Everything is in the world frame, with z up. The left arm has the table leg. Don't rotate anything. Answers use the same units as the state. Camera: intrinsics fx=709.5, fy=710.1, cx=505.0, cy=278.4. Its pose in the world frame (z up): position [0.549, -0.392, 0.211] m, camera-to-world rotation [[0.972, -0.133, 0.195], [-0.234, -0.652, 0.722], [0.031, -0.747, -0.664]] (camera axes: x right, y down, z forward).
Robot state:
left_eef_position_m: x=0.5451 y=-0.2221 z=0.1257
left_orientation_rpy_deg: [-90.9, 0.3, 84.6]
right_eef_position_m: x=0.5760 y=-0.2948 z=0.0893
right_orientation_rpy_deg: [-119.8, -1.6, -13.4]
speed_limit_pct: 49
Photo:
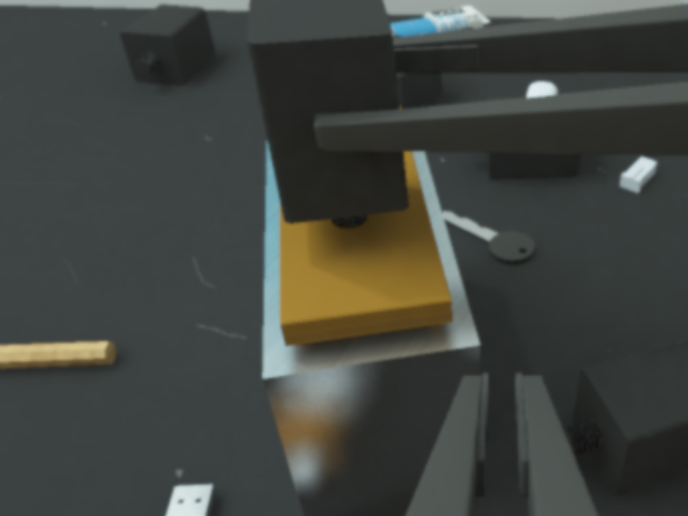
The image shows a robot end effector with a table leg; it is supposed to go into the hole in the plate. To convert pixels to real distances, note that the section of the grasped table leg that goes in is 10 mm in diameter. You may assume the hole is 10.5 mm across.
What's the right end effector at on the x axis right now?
0.5760

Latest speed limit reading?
49%

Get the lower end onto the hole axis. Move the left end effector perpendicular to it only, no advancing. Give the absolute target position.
x=0.5453 y=-0.2221 z=0.1257
